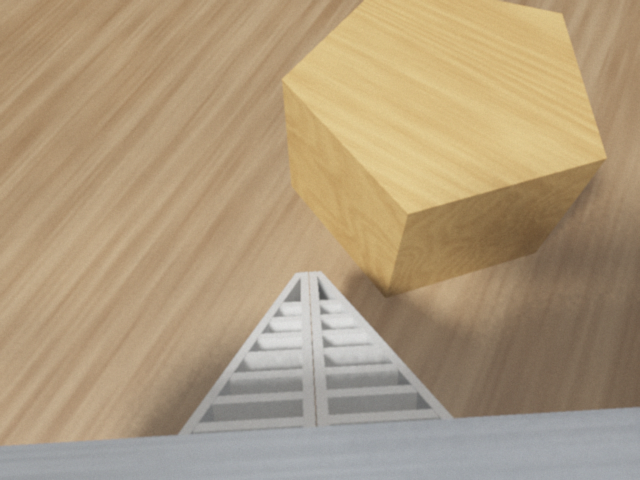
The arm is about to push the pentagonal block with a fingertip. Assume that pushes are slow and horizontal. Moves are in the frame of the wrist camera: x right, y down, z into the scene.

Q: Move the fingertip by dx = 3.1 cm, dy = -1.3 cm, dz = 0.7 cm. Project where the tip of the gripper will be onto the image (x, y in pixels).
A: (446, 246)

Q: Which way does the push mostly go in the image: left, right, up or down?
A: right

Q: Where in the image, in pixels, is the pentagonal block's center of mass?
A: (431, 140)

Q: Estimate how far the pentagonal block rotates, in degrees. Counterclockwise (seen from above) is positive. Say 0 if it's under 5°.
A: 18
